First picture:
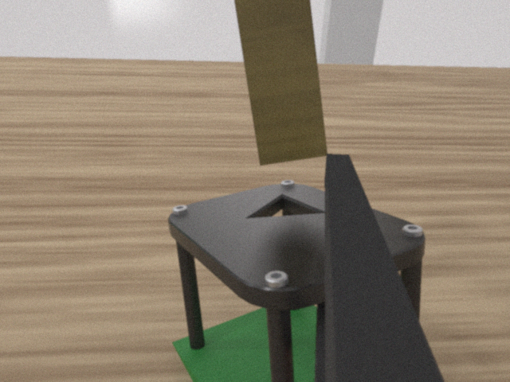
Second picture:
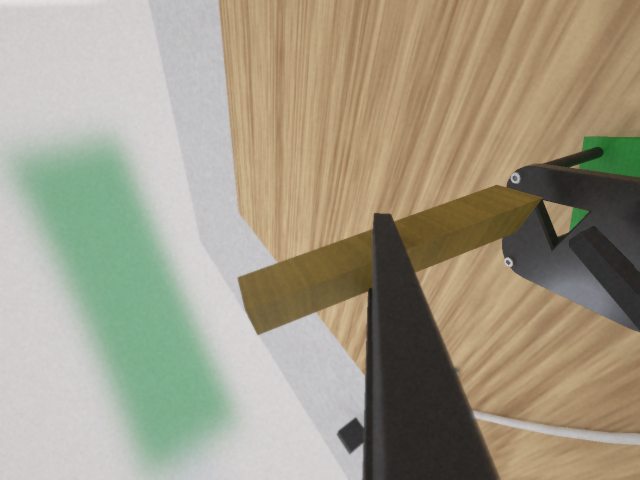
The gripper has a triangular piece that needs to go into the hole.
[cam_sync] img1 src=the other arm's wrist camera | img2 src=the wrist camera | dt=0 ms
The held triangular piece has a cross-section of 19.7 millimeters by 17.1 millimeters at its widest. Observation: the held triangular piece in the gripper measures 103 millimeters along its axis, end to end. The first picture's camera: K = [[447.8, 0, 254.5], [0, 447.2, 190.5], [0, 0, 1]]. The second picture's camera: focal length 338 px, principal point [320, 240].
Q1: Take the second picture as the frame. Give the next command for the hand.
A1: Swing the triangular piece's rear end 5° nearer to the camera, pivoting on its tip. Move the triangular piece 10 mm toward the bottom of the picture and 1 mm nearer to the camera. Then guide it straight in.
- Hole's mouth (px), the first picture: [284, 207]
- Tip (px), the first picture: [292, 156]
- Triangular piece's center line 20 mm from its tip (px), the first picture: [283, 89]
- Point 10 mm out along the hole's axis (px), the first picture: [283, 174]
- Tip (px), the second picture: [517, 205]
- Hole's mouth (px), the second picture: [556, 219]
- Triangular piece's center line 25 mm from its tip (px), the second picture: [460, 226]
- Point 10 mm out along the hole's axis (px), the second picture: [536, 227]
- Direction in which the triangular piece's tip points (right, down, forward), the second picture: [0.92, -0.32, 0.20]
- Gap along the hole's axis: 13 mm
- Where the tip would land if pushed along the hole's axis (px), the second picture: [542, 196]
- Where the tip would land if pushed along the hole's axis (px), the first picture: [294, 197]
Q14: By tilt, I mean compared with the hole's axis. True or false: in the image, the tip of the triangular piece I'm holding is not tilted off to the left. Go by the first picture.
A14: True
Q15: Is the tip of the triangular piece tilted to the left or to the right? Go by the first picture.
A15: The tip is tilted to the right.
